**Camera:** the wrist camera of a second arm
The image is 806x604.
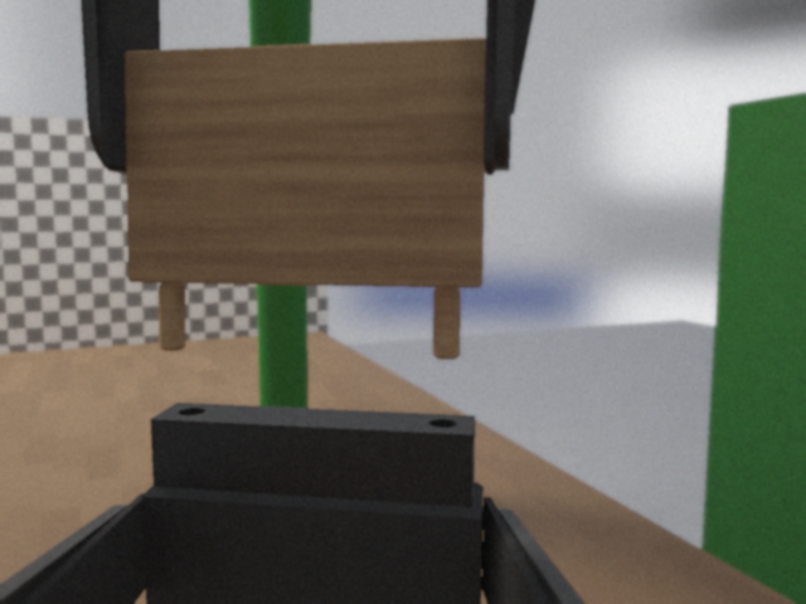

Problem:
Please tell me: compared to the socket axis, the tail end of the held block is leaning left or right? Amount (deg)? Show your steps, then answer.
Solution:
Leading end at (305, 354)
30 mm back along its center line: (305, 157)
If it were straight, that would be at (301, 155)
The difference has a component of 3.7 px right
At about 6.73 px/mm, that's 3.7 / 6.73 = 0.5 mm
Its tail end leans asin(0.5 / 30) = 1° that way, so its leading end points left
Answer: 1° right
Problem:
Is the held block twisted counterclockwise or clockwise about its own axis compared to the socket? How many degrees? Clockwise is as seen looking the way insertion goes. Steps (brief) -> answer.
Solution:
Across its leading end, its midline runs from (160, 349) to (459, 359)
Matched to the socket, that would run from (160, 349) to (459, 359)
So it's rolled about 0°
Answer: 0°
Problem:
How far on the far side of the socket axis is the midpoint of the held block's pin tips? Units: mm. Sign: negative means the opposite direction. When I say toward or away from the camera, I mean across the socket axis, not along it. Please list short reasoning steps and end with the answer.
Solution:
Leading end at (305, 354), socket at (313, 417)
Gap along the axis ≈ 12.6 mm
Pushed straight in, it lands at (306, 433)
Its miss has a component of 15.8 px toward the camera
Scale that way ≈ 1.9 px/mm
Offset = 15.8 / 1.9 = 8.3 mm
Answer: -8.3
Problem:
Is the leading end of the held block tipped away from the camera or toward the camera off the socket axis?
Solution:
Toward
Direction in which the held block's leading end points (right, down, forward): [-0.01, 1.00, 0.06]
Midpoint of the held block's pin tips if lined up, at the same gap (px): (312, 343)
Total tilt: 4°
